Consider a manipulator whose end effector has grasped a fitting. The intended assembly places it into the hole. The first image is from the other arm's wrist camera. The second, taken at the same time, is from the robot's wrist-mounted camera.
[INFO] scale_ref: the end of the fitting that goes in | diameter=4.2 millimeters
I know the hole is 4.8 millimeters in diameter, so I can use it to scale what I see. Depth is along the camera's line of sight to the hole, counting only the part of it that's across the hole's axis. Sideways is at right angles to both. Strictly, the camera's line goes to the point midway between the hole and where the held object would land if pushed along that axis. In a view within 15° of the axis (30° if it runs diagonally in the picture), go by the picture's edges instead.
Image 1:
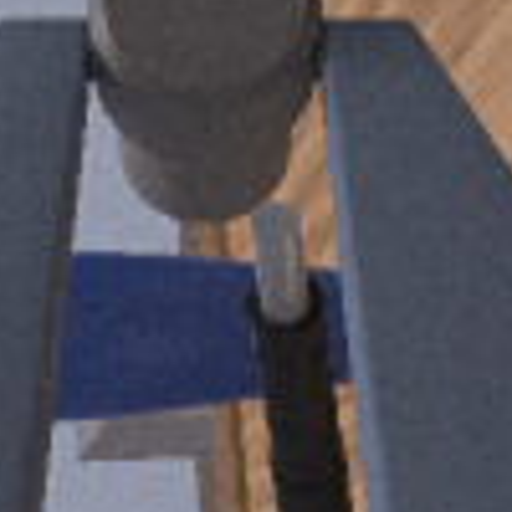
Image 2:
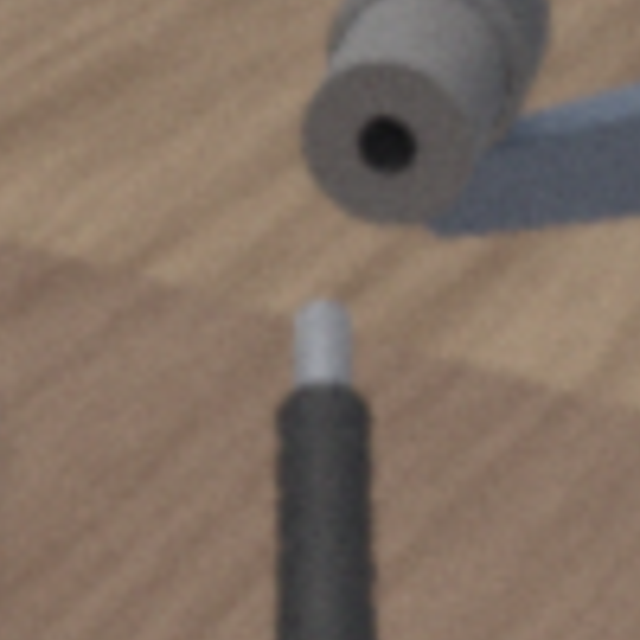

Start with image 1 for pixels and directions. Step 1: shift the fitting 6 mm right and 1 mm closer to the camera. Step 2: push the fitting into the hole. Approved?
Not yet. That move goes the wrong way. Tilt the fitting's rear end 7 deg left and 14 deg farther from the camera, pivoting on its tip. Move the fitting 6 mm left and 1 mm closer to the camera. Then push it straight in.
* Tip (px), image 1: [273, 221]
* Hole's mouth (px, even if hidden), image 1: [204, 144]
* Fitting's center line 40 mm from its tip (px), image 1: [310, 475]
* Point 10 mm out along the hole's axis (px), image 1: [204, 196]
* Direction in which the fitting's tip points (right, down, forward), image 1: [-0.11, -0.65, -0.75]
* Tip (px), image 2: [322, 322]
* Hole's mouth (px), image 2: [387, 145]
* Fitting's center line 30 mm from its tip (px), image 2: [325, 588]
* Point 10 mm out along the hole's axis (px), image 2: [356, 206]
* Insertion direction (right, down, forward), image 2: [0.26, -0.66, 0.71]
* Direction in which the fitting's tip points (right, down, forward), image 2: [0.01, -0.75, 0.66]
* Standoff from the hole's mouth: 17 mm
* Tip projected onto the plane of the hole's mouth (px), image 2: [375, 215]
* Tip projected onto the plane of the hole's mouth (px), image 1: [278, 134]
